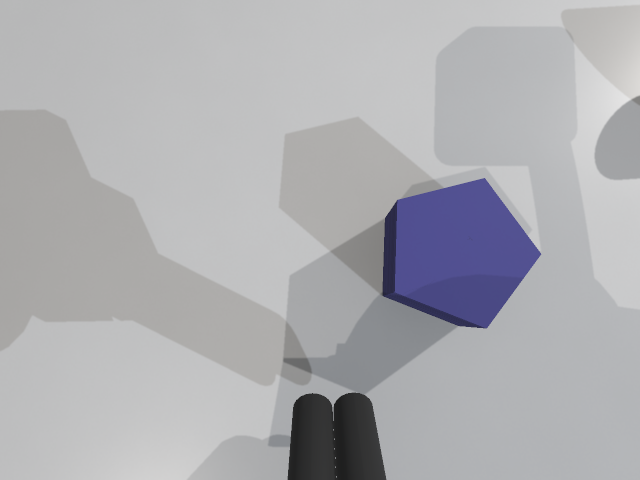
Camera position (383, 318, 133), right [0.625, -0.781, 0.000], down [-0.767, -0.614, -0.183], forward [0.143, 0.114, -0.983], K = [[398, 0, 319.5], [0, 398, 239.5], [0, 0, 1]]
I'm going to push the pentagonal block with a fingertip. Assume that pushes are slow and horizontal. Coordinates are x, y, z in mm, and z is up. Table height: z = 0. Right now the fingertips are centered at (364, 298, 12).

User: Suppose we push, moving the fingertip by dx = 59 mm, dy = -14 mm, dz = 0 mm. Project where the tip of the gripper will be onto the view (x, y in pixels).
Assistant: (490, 282)

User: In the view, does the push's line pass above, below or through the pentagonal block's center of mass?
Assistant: Below it

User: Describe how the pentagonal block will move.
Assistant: It slides, and turns counterclockwise by about 35° (seen from above).

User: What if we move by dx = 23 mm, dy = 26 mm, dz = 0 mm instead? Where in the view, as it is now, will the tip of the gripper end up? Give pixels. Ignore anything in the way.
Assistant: (313, 292)

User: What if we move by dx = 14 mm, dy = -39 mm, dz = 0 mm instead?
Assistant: (475, 462)
